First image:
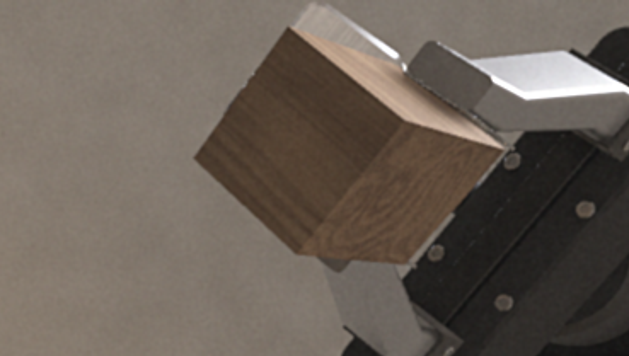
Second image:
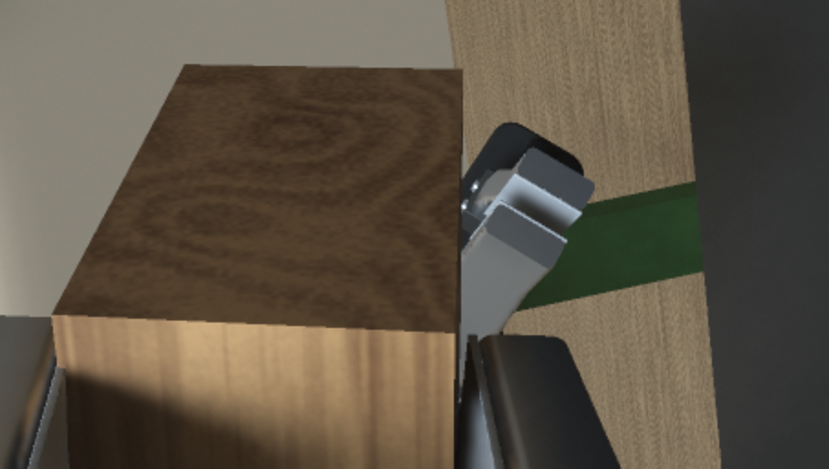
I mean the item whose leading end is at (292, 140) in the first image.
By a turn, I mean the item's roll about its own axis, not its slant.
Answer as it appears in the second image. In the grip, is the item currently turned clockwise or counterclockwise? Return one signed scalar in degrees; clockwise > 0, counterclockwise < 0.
-4
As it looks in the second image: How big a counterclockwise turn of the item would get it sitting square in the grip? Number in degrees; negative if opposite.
-4
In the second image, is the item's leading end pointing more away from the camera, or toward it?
away
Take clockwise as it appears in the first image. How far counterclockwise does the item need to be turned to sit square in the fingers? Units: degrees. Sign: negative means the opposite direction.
4
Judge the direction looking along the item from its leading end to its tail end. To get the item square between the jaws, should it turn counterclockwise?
yes
